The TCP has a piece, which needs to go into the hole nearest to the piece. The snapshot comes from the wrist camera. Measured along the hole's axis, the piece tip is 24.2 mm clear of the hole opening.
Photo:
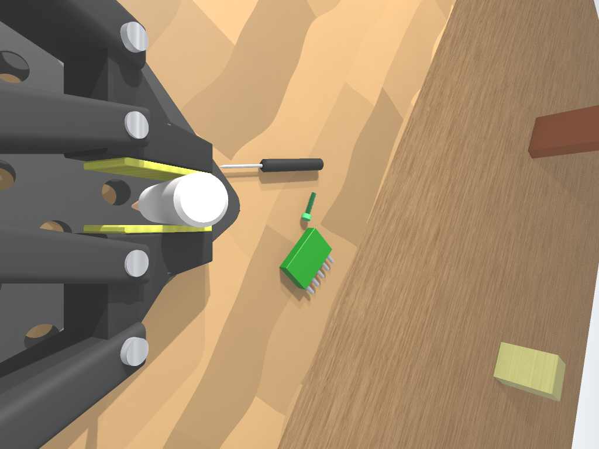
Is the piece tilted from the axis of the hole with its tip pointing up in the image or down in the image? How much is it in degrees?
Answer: up, 1.6 degrees

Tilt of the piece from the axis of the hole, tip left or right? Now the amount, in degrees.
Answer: right, 7.2 degrees

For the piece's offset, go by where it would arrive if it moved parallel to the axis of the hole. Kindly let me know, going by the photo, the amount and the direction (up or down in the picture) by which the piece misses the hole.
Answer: Down, 7 mm

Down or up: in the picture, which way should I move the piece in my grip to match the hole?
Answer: up

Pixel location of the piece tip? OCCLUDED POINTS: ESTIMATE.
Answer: (133, 206)

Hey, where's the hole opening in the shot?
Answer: (116, 192)

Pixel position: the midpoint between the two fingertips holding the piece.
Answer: (193, 203)

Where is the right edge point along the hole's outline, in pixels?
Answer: (131, 192)

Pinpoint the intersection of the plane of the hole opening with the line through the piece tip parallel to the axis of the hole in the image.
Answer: (117, 208)

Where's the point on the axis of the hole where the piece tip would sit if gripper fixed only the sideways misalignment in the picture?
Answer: (132, 187)

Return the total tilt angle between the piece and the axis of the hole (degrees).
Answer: 7.4 degrees
